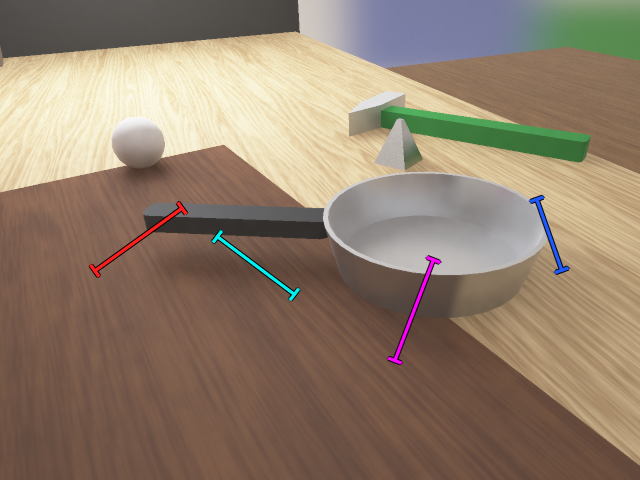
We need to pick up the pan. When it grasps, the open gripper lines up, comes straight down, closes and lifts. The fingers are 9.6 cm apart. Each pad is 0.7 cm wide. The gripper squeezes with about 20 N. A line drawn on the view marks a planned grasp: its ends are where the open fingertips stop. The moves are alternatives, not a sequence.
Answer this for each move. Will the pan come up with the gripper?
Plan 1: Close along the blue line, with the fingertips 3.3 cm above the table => No
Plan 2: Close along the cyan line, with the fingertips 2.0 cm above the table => No
